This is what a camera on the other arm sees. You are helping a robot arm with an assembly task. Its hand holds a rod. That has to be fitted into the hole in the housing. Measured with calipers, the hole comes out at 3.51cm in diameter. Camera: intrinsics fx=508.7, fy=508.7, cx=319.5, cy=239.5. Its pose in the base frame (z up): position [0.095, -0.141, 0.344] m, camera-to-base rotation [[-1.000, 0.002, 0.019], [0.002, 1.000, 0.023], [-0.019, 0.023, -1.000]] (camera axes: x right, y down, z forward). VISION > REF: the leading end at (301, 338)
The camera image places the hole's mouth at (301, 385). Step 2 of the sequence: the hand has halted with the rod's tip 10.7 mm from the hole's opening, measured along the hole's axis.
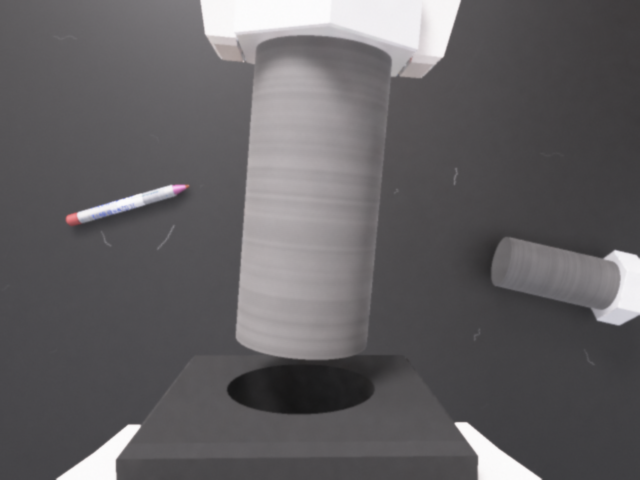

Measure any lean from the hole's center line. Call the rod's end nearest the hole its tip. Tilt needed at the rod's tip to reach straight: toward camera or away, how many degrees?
Toward, 1.9°

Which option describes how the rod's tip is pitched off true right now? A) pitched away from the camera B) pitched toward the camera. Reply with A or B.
A

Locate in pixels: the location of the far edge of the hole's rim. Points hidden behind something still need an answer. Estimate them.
(301, 364)

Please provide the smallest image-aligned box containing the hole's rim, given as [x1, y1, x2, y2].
[226, 364, 374, 414]

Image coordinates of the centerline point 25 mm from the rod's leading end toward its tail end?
(309, 236)

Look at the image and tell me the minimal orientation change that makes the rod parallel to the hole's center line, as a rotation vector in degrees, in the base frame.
[2, 0, 4]

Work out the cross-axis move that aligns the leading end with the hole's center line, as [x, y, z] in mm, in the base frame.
[-0.2, 0.1, 3.2]

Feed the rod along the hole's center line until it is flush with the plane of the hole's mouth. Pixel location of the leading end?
(301, 381)

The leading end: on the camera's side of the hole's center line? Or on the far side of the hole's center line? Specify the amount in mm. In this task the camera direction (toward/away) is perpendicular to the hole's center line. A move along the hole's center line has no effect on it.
3.2 mm to the far side

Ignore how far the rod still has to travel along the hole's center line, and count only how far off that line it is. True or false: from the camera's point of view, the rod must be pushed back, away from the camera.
False

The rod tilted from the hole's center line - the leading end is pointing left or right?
left

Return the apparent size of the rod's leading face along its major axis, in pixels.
131

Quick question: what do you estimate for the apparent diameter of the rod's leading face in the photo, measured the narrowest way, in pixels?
36
